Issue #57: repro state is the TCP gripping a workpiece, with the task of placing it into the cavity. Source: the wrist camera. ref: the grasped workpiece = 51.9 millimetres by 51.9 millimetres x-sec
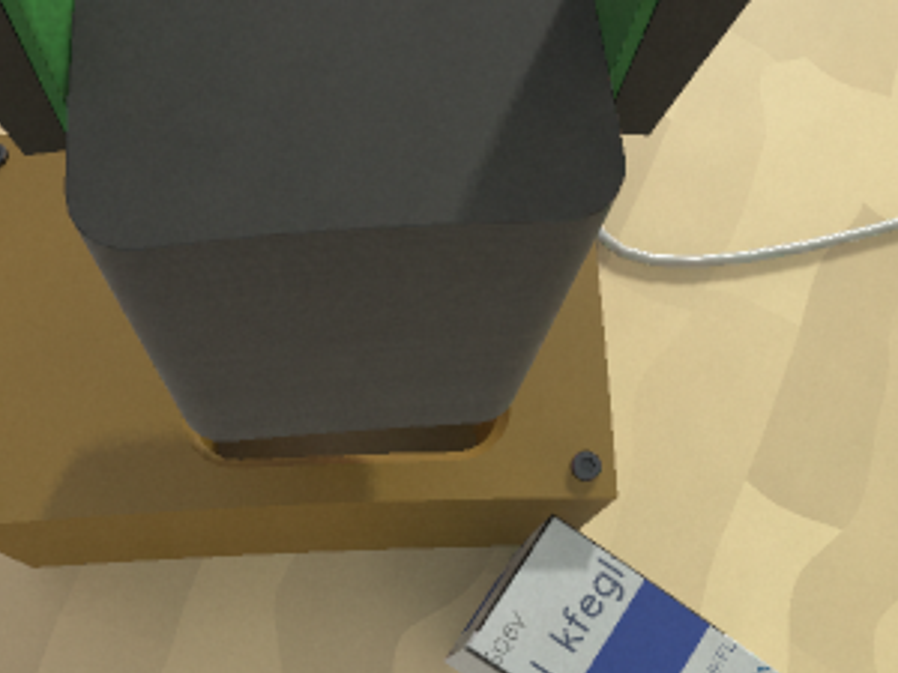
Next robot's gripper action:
Twist the workpiece 2° clockwise, as seen from its top. Shift the workpiece 3.4 mm further from the camera. Then slide it straight in.
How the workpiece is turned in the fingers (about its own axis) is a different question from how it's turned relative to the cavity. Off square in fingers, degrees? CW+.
-2°
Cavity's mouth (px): (343, 309)
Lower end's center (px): (340, 275)
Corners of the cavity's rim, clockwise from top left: (195, 188), (483, 179), (501, 448), (193, 459)
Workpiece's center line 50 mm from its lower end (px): (336, 103)
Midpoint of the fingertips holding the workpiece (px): (335, 69)
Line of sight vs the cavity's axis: 22°
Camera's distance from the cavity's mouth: 19.2 cm
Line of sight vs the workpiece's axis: 24°
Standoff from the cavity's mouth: 23.1 mm
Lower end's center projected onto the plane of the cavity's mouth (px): (342, 327)
